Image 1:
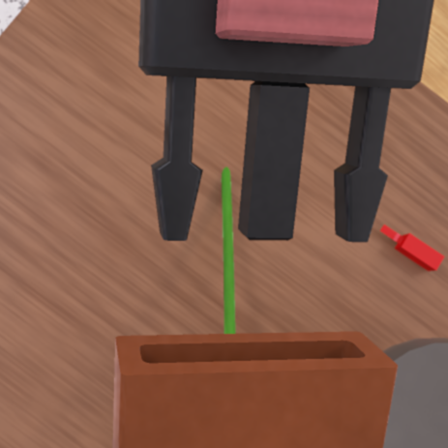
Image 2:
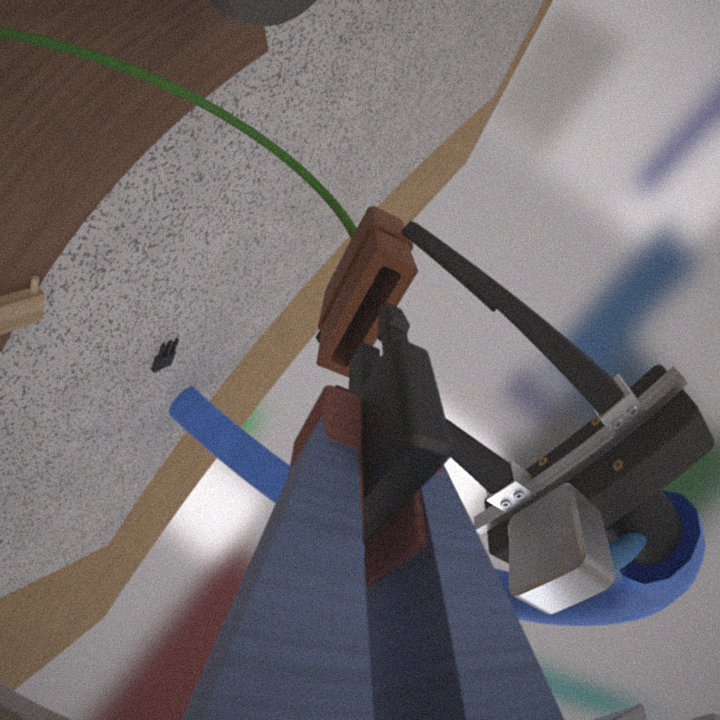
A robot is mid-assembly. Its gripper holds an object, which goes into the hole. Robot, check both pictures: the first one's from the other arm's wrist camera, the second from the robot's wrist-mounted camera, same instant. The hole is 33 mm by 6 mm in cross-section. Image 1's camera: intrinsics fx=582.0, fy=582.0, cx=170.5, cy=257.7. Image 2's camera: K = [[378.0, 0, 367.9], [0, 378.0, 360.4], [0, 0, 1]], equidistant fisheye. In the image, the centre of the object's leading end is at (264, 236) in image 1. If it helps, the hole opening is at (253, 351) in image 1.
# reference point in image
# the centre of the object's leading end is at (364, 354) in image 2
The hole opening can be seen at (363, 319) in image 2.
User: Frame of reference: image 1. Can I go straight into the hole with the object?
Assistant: Yes. It's lined up and straight, so guide it straight in.
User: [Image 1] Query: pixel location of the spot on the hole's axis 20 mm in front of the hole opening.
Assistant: (266, 217)
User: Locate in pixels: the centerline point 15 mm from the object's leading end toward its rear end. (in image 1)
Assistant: (275, 125)
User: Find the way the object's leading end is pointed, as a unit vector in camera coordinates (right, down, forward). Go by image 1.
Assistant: [-0.05, 0.96, 0.29]
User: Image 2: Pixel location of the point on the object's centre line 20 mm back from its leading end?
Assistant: (365, 411)
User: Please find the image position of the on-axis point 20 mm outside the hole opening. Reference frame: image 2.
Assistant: (364, 360)
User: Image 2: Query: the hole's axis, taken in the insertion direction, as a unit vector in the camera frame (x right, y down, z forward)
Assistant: [-0.02, -0.56, 0.83]
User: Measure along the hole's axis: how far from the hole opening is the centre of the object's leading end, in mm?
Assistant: 17.2 mm
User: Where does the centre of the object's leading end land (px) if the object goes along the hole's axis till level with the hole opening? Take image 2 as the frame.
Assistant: (363, 319)
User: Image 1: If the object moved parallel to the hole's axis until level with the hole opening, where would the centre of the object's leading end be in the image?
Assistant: (253, 351)
